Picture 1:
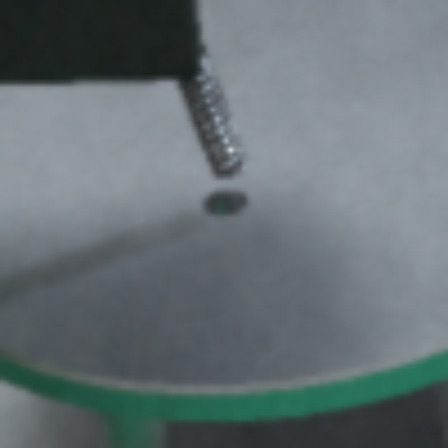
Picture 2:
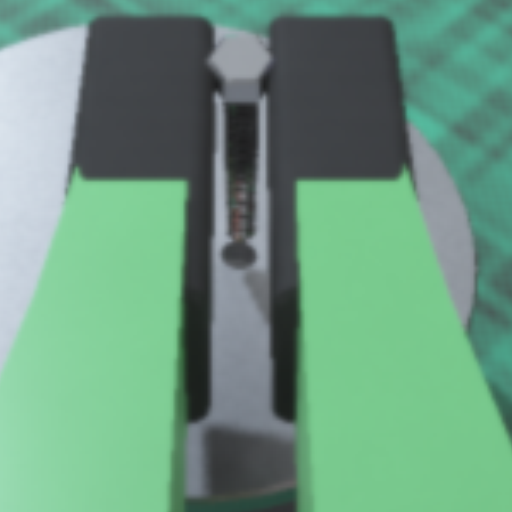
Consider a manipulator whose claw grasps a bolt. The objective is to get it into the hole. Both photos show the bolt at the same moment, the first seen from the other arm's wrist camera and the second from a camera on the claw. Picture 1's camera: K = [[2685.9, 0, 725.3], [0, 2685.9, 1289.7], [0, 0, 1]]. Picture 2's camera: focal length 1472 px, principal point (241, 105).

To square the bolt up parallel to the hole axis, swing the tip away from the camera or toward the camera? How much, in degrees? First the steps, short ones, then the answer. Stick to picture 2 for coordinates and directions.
Tip at (241, 229)
20 mm back along its center line: (241, 101)
If it were straight, that would be at (265, 68)
The difference has a component of 32.6 px toward the camera
At about 8.52 px/mm, that's 32.6 / 8.52 = 3.8 mm
Its top leans asin(3.8 / 20) = 11° that way, so its tip points away from the camera
Answer: 11° toward
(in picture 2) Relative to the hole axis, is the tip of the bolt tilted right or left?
right
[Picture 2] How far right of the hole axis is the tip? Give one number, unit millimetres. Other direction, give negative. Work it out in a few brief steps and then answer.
Tip at (241, 229), hole at (238, 255)
Gap along the axis ≈ 2.5 mm
Pushed straight in, it lands at (238, 247)
Its miss has a component of 1.5 px left
Scale that way ≈ 10.92 px/mm
Offset = 1.5 / 10.92 = 0.1 mm
Answer: -0.1
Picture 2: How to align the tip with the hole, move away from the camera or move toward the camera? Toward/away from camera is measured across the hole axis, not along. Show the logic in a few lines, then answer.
Picture 2: tip at (241, 229), hole at (238, 255)
Picture 1: tip at (231, 170), hole at (224, 202)
Let g be the gap along the axis, d the offset away from picture 2's camera, and s the offset to the right in picture 2
s ≈ -0.1 mm
In picture 2 it looks 2.3 mm out along the axis: 0.65 g + 0.76 d = 2.3
In picture 1 it looks 2.1 mm out along the axis: 0.85 g - 0.1 d - 0.51 s = 2.1
Solving: g = 2.5 mm, d = 0.9 mm
Answer: toward
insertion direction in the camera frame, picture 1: [0.04, 0.58, 0.81]
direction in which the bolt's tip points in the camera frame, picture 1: [0.23, 0.62, 0.75]
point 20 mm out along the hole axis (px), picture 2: (262, 98)
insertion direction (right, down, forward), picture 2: [-0.10, 0.71, 0.70]
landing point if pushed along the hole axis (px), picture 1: (237, 201)
